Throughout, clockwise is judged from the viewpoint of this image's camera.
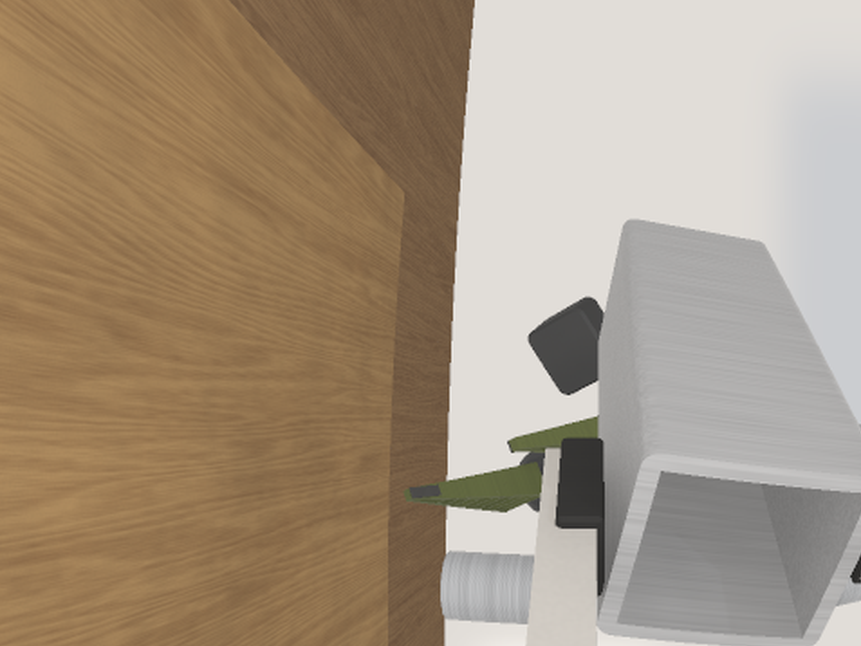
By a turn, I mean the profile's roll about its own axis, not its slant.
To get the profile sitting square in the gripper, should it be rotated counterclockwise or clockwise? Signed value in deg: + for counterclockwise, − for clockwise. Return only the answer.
11
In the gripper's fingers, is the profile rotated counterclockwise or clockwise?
Clockwise
